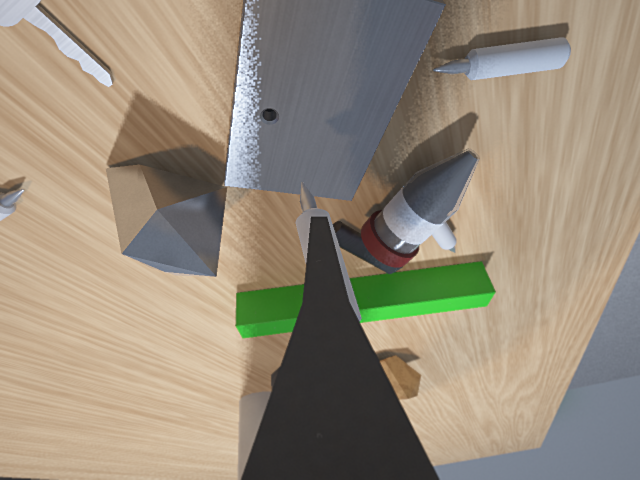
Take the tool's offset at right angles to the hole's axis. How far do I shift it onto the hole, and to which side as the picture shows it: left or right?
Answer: 9.5 mm to the left
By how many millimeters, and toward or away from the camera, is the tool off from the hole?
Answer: 4.6 mm away from the camera.
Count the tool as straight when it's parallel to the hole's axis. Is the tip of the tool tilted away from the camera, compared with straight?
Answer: No
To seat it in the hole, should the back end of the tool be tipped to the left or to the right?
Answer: left
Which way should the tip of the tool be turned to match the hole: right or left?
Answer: Right
